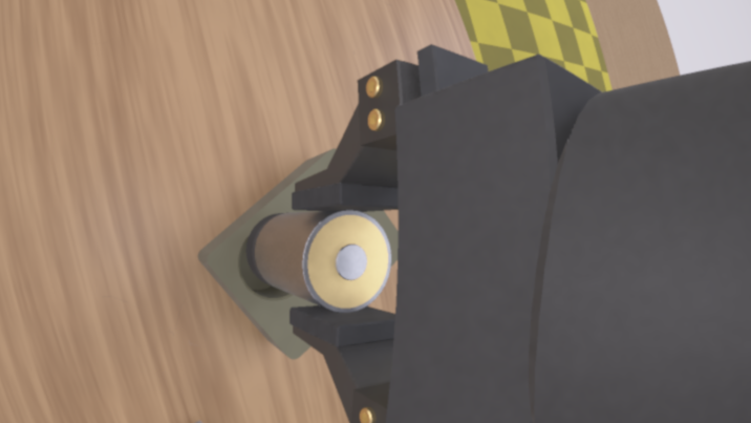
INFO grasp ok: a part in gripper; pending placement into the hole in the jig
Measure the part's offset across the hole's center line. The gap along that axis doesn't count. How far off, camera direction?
1.1 mm too close to the camera.
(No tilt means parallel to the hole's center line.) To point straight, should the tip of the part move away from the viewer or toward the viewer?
away
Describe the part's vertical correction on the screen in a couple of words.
Move it down
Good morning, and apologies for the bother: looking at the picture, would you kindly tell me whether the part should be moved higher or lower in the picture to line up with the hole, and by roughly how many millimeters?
Lower, by 6.0 mm
